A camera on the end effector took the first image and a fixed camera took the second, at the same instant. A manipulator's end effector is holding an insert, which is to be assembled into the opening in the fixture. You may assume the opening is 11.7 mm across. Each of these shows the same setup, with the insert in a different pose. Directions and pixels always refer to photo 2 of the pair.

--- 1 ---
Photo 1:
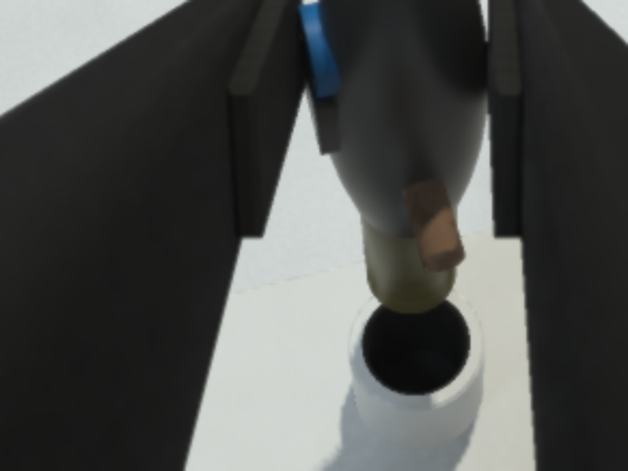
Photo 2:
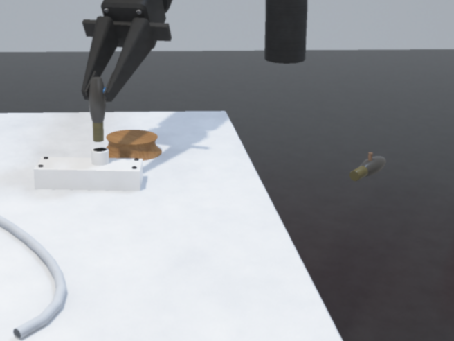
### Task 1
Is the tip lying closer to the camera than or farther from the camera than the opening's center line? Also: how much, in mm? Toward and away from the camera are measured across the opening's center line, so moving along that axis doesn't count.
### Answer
closer, 4 mm
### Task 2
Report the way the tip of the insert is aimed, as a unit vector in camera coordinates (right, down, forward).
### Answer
[0.01, 0.97, 0.24]

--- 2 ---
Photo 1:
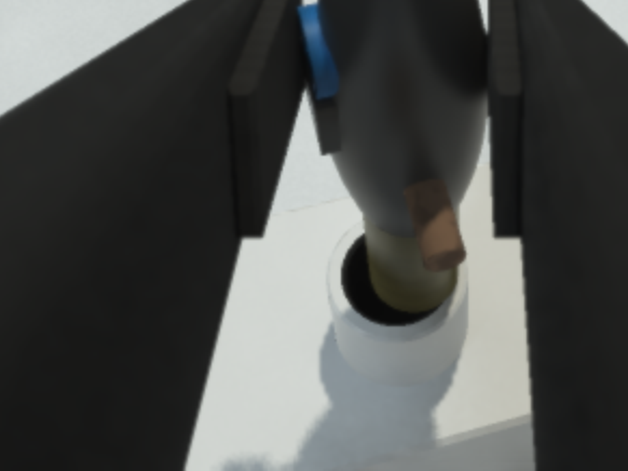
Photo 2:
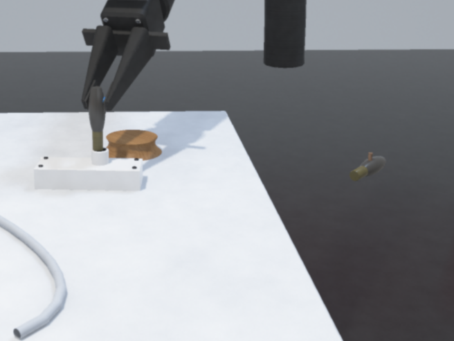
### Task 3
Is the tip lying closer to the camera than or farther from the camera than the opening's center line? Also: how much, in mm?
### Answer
farther, 1 mm
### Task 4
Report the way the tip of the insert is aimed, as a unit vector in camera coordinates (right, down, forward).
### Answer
[0.00, 0.97, 0.24]

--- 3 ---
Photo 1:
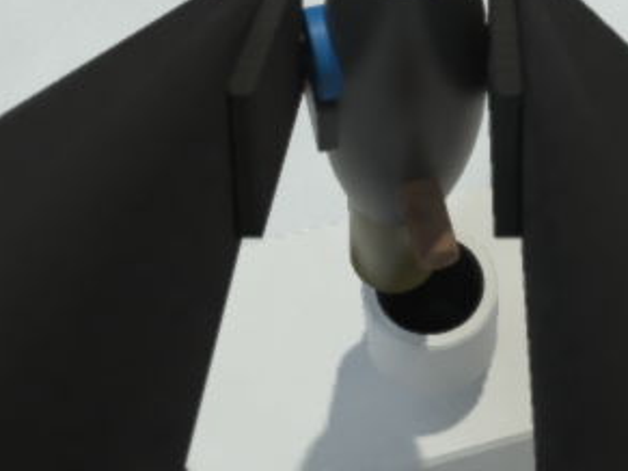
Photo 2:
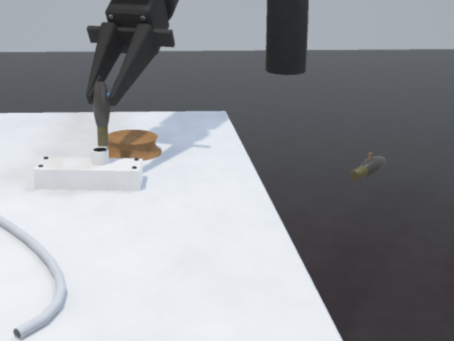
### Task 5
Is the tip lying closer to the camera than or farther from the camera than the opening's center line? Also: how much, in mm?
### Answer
closer, 3 mm
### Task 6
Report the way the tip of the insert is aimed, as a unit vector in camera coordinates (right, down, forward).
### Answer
[0.03, 0.99, 0.14]
